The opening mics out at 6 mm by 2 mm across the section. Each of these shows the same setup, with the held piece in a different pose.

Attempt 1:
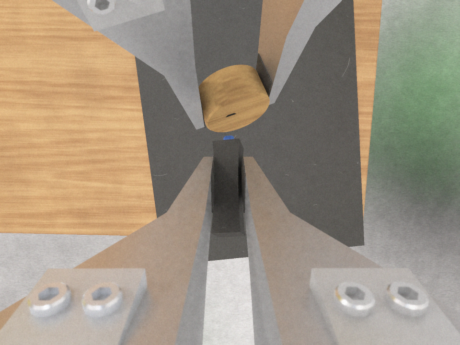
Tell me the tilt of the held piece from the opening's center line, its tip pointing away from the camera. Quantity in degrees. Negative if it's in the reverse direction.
5.0

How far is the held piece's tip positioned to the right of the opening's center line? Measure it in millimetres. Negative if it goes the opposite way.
-5.3
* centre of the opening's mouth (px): (230, 114)

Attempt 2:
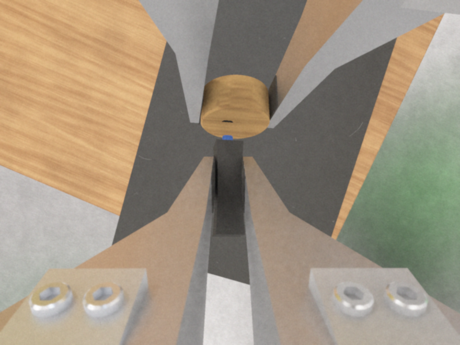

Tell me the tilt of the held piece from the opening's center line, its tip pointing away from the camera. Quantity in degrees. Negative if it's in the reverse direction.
-3.7

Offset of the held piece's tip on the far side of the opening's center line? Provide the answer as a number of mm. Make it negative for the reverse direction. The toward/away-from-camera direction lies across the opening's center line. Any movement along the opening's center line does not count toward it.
0.2

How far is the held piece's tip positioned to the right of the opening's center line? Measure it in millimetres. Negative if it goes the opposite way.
0.1
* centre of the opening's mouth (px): (227, 121)
